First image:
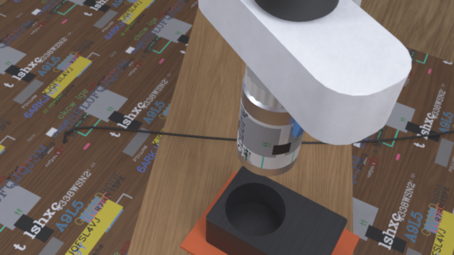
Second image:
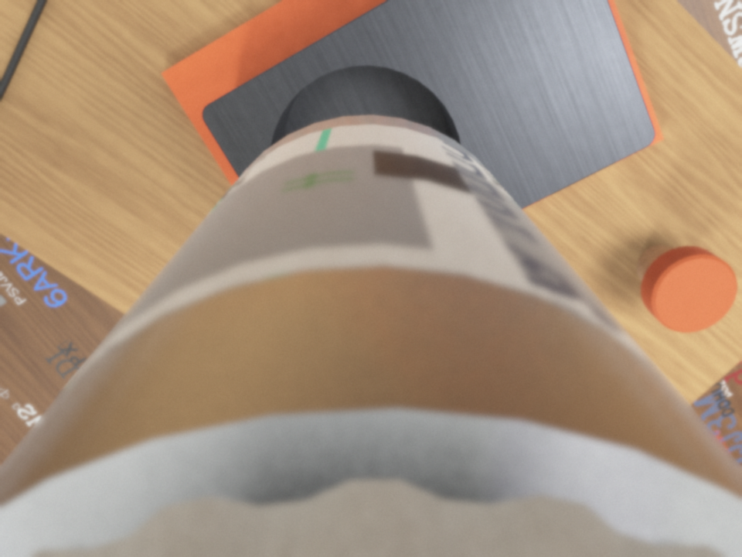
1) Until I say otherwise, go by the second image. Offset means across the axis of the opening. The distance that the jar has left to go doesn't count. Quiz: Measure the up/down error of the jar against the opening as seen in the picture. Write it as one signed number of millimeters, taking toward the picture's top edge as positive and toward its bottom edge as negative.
+2.0 mm
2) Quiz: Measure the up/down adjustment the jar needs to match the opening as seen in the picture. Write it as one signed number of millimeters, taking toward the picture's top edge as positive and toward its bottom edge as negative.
-2.0 mm
